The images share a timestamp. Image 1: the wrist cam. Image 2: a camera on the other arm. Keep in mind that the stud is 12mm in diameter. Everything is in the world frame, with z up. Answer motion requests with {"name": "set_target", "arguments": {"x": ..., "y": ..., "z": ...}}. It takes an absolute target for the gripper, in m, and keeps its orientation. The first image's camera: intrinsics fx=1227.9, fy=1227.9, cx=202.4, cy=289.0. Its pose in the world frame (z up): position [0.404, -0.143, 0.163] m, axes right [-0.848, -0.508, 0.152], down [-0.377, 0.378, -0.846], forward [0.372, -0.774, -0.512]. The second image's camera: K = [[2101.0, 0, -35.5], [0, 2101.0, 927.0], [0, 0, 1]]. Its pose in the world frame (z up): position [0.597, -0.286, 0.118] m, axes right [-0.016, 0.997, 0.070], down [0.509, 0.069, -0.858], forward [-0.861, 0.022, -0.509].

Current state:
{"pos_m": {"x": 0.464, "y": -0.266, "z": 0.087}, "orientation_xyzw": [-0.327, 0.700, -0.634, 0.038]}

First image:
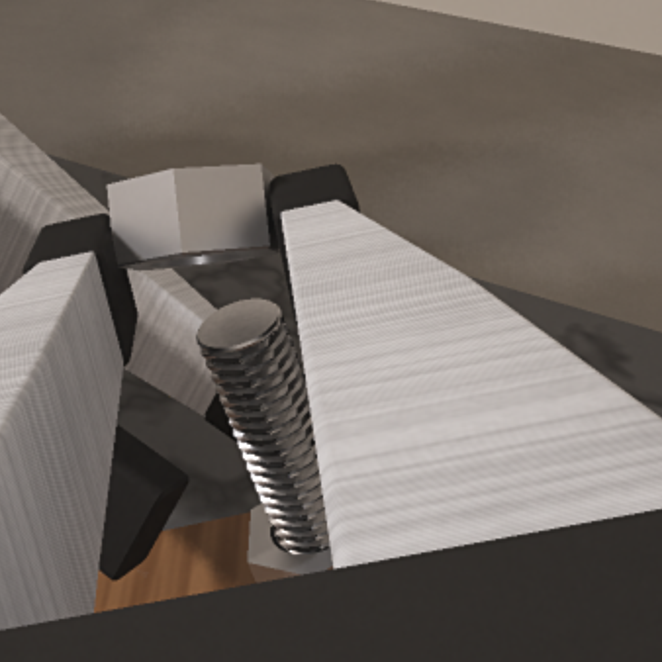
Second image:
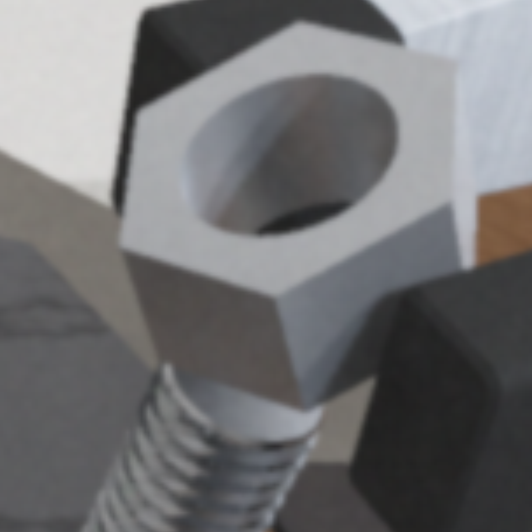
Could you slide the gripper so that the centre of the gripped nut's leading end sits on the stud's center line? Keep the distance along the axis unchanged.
{"name": "set_target", "arguments": {"x": 0.463, "y": -0.267, "z": 0.088}}
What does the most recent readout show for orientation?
[-0.327, 0.700, -0.634, 0.038]
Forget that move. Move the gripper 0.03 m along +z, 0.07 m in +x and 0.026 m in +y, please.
{"name": "set_target", "arguments": {"x": 0.534, "y": -0.240, "z": 0.117}}
